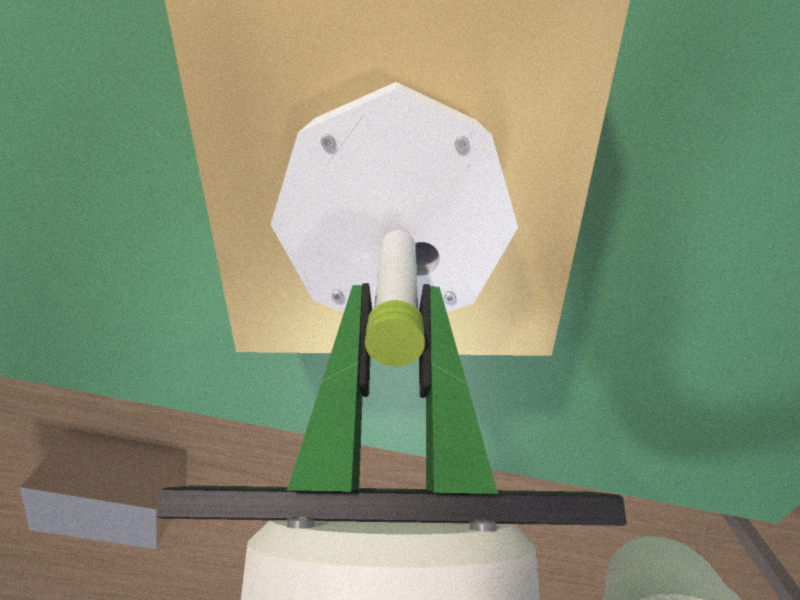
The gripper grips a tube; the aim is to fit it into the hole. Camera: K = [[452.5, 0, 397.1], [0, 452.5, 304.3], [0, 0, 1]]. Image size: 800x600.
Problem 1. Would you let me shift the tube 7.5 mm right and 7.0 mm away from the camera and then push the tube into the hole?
No. Tilt the tube's rear end 2 deg toward the camera, pivoting on its tip. Then make that move, and guide it straight in.
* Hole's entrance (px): [421, 259]
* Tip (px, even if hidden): [398, 245]
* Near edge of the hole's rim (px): [420, 241]
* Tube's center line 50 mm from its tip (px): [395, 332]
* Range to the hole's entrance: 15.6 cm
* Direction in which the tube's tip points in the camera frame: [0.02, -0.53, 0.85]
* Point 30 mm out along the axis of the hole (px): [425, 301]
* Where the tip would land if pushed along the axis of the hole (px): [398, 241]
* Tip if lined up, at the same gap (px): [421, 263]
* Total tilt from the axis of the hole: 2 deg
